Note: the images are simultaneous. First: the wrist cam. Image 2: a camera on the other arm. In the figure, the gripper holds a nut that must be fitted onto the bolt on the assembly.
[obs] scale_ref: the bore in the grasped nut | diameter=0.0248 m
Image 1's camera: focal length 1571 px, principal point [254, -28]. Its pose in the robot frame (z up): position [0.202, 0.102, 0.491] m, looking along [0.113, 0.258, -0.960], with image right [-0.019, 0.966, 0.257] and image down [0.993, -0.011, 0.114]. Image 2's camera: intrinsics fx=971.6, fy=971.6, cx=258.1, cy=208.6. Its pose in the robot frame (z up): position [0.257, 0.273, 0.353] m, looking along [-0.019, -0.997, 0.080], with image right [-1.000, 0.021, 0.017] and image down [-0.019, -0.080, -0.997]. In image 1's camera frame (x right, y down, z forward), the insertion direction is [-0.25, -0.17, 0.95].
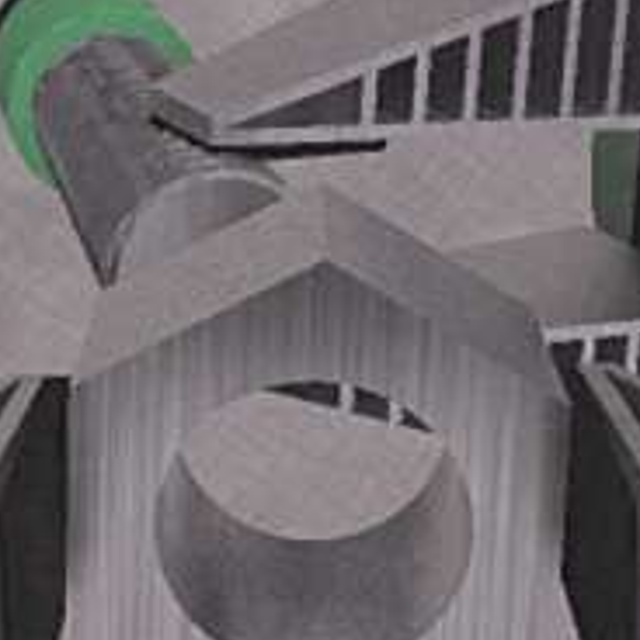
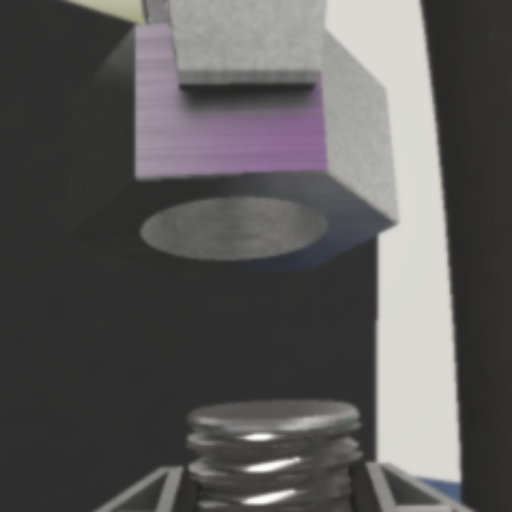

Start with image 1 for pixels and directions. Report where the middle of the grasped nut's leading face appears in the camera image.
[311, 414]
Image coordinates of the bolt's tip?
[219, 278]
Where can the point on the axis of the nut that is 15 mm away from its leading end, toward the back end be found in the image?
[313, 496]
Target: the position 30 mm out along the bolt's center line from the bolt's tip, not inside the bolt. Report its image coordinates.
[298, 401]
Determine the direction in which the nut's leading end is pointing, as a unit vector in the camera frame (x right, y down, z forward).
[0.02, -0.17, 0.99]
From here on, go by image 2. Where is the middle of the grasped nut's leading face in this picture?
[234, 231]
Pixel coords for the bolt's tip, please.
[272, 409]
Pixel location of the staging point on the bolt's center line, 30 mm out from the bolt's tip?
[264, 187]
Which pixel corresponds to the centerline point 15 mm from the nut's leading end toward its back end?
[230, 129]
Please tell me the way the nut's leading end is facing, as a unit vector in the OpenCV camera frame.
[0.04, 0.93, -0.35]
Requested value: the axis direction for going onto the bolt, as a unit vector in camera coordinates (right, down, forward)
[0.04, 1.00, -0.09]
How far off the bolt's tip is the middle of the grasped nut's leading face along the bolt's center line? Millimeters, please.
24 mm
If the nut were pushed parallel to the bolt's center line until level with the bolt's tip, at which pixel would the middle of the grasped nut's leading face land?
[240, 413]
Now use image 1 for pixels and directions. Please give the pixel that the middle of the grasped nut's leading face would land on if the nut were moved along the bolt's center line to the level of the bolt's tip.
[246, 315]
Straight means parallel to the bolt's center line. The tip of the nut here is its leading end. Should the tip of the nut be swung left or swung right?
It should be swung left.
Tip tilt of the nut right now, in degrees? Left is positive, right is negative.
-16°
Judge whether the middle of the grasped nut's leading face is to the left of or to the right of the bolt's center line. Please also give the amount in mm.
3 mm right
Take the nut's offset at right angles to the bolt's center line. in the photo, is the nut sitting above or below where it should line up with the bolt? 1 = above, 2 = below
2
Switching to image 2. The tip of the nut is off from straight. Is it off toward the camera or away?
toward
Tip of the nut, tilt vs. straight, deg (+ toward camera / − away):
16°
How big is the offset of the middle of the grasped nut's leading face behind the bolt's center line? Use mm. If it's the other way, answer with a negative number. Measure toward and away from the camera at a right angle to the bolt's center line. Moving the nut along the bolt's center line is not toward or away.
-3
